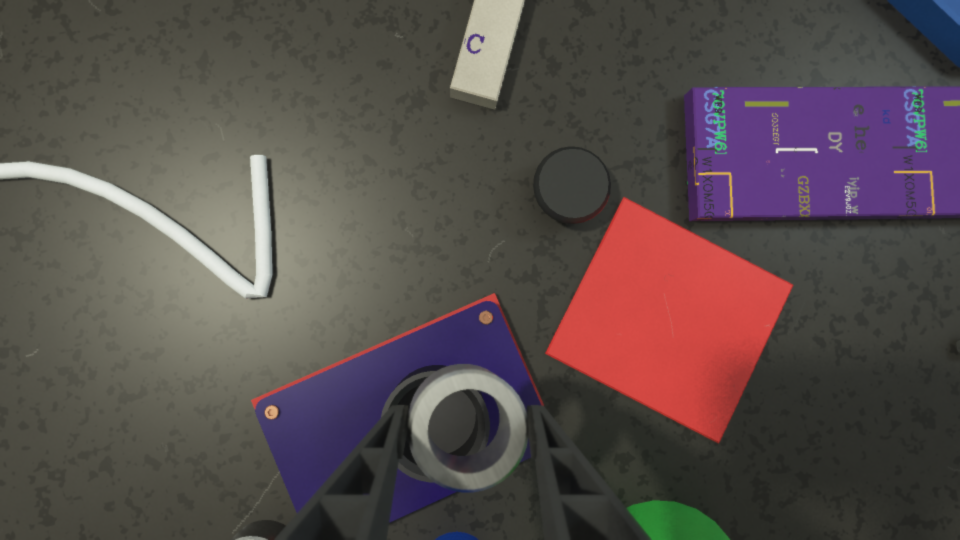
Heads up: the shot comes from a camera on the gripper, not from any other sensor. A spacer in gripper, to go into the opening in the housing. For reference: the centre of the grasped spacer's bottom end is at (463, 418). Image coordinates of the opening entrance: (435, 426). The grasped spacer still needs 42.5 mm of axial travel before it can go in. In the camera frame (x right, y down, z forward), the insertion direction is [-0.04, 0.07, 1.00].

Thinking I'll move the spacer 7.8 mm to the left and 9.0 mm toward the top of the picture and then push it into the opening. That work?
No. That move goes the wrong way. Swing the spacer's tail end 3° to the left, pivoting on its leading end. Move the spacer 7.8 mm to the left and 9.0 mm toward the bottom of the picture. Then guide it straight in.

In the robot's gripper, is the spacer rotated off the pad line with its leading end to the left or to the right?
left

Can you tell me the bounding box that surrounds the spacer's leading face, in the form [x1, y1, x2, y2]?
[408, 363, 516, 473]

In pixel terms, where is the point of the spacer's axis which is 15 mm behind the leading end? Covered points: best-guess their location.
(468, 429)

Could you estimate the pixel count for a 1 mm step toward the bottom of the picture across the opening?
3.3

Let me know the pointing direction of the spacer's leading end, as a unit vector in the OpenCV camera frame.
[-0.10, 0.08, 0.99]

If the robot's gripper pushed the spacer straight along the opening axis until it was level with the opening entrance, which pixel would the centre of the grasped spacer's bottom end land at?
(460, 396)
